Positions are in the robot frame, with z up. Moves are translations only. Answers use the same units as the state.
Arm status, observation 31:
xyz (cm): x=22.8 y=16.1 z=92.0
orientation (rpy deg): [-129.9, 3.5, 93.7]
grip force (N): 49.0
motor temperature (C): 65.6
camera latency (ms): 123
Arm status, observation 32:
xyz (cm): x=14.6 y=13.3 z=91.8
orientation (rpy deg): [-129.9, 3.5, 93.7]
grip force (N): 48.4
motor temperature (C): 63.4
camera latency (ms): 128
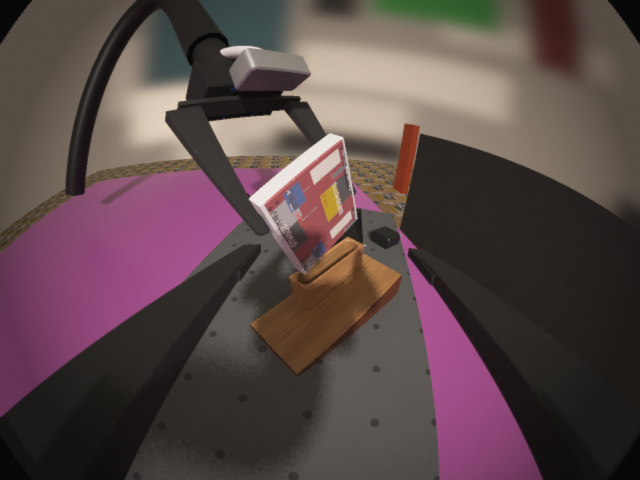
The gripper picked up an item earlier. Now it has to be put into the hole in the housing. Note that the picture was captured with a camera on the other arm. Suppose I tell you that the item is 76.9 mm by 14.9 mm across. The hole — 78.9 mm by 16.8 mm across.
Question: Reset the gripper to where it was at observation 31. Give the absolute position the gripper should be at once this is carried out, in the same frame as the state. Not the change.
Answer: x=22.8 y=16.1 z=92.0
